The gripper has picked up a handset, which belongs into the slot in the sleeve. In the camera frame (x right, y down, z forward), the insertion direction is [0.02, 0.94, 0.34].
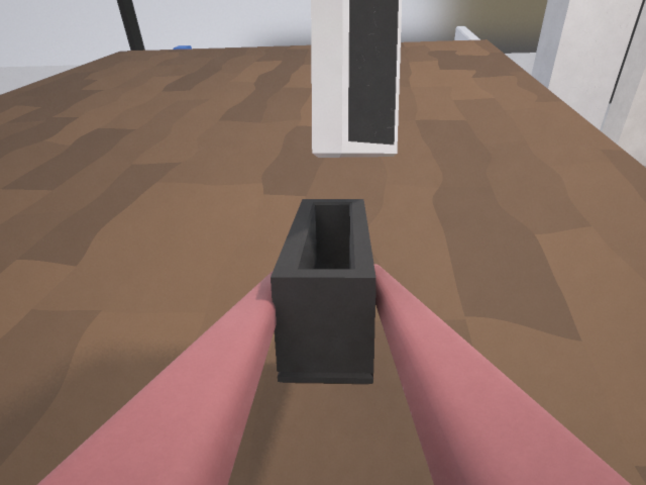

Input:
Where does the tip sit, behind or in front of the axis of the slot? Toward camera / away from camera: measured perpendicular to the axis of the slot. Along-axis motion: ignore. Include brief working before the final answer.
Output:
Tip at [361, 156], slot at [329, 227]
Gap along the axis ≈ 21.3 mm
Pushed straight in, it lands at [361, 209]
Its miss has a component of 17.9 px away from the viewer
Scale that way ≈ 0.75 px/mm
Offset = 17.9 / 0.75 = 23.9 mm
Answer: behind

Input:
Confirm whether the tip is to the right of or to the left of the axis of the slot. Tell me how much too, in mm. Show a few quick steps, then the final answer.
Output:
Tip at [361, 156], slot at [329, 227]
Gap along the axis ≈ 21.3 mm
Pushed straight in, it lands at [361, 209]
Its miss has a component of 31.9 px to the right
Scale that way ≈ 2.63 px/mm
Offset = 31.9 / 2.63 = 12.1 mm
Answer: right, 12.1 mm

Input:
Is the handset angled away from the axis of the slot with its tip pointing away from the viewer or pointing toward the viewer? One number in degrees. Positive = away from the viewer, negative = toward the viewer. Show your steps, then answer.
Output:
If it were straight, the handset would be seen about 82° from end-on
It's seen about 90° from end-on
Its back end leans 90 - 82 = 8° away from the viewer, so its tip points toward the viewer
Answer: -8

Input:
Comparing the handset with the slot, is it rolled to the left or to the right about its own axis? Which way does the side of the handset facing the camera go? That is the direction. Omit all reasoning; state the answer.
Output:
left

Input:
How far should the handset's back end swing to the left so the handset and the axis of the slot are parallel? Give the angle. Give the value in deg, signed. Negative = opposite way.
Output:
1

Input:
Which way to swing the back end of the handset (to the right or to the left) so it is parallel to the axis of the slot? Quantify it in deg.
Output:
left, 1 degree
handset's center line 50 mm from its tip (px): [363, 17]
